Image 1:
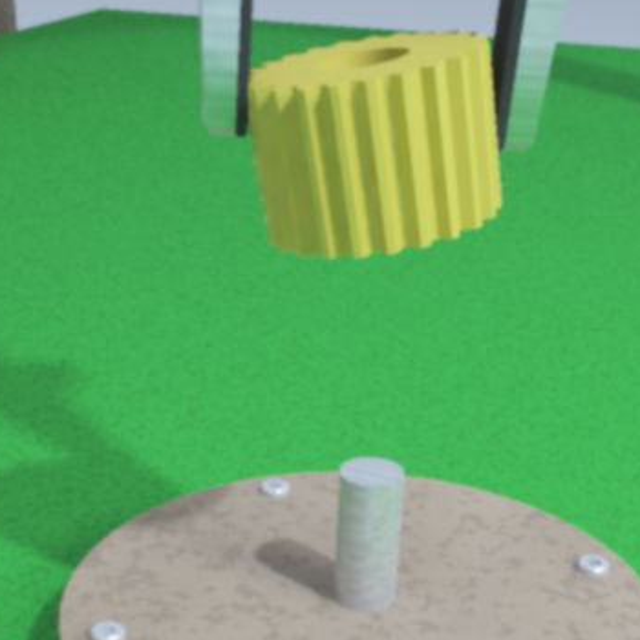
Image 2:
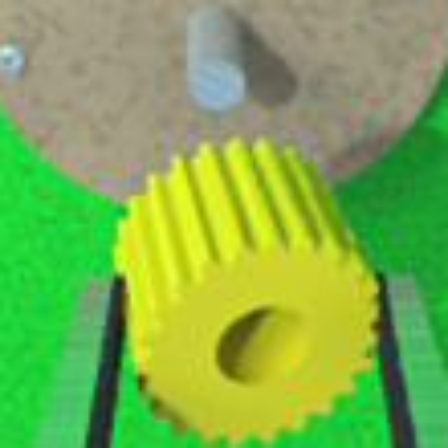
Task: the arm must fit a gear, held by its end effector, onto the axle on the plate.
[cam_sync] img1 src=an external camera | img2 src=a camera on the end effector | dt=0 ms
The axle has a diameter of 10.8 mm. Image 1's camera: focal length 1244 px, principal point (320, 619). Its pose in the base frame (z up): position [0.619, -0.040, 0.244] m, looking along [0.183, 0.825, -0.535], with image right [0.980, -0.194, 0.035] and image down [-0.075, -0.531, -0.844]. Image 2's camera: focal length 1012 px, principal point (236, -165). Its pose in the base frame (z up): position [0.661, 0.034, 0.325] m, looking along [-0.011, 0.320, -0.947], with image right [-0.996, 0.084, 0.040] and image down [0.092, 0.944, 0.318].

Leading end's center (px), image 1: (383, 219)
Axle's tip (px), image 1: (372, 471)
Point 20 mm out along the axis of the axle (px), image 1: (379, 357)
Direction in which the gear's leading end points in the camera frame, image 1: [0.16, 0.83, 0.54]
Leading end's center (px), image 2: (226, 233)
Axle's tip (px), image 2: (216, 85)
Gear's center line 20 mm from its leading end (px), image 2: (258, 332)
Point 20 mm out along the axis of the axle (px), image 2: (219, 148)
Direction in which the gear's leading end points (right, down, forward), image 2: [-0.23, -0.32, 0.92]
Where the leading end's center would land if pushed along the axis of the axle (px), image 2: (219, 86)
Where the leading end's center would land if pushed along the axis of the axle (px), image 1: (368, 470)
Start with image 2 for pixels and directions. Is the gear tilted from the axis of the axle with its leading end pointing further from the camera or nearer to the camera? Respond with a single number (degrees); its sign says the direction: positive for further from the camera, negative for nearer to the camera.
-1
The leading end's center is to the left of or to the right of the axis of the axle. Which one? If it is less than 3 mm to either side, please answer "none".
none
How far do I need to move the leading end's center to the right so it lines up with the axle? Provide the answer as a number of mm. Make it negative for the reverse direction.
-1
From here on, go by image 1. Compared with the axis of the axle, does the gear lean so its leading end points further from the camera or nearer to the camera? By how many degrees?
Further, 1 degree
